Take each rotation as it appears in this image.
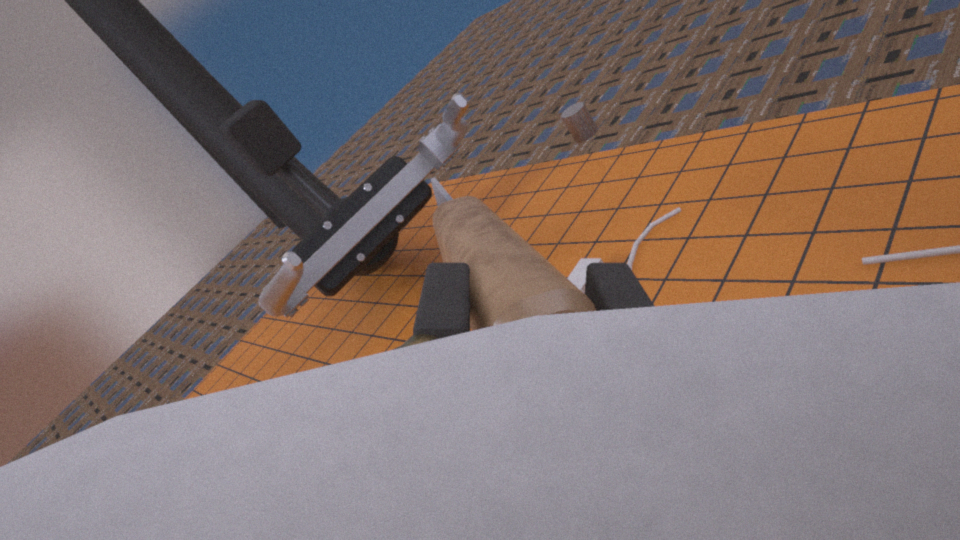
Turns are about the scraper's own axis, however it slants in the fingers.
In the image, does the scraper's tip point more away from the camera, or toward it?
Away
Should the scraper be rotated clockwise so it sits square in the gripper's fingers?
Yes
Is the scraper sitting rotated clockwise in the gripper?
No
